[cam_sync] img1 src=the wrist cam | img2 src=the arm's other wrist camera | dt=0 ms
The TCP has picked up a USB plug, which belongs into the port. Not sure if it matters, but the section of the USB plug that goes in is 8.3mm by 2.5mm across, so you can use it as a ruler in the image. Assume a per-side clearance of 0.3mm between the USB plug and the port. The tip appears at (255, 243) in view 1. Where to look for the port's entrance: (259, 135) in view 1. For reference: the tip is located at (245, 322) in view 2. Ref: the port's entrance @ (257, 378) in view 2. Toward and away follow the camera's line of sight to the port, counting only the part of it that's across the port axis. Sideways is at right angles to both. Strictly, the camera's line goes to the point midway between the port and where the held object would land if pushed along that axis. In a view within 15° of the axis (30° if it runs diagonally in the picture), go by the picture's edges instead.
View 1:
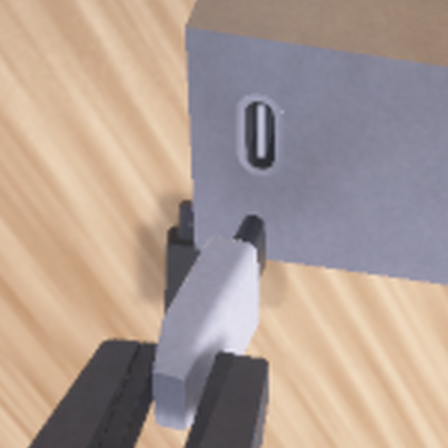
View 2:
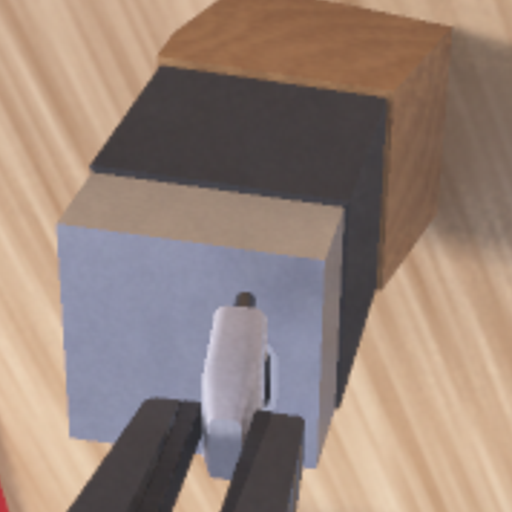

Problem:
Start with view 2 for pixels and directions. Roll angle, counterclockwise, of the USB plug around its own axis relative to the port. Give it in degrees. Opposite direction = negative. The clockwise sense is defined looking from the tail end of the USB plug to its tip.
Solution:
0
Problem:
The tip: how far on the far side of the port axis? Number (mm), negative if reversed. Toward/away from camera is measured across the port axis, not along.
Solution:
-10.0
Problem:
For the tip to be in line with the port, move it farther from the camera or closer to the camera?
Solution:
Farther
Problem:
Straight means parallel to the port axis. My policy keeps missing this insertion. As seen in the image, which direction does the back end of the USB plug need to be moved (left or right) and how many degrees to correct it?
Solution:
Left, 7 degrees
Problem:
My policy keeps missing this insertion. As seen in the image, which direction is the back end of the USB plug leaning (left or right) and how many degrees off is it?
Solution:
Right, 7 degrees
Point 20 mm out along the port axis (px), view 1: (221, 247)
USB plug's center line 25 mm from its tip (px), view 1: (177, 387)
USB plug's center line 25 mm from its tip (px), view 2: (226, 438)
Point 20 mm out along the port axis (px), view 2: (222, 466)
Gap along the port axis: 5.4 mm
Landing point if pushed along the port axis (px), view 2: (254, 301)
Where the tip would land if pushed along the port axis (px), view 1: (264, 214)
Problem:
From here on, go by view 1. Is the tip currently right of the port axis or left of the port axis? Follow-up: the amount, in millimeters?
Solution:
Right, 3.2 mm
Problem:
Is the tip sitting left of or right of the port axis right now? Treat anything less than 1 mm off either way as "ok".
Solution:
Right
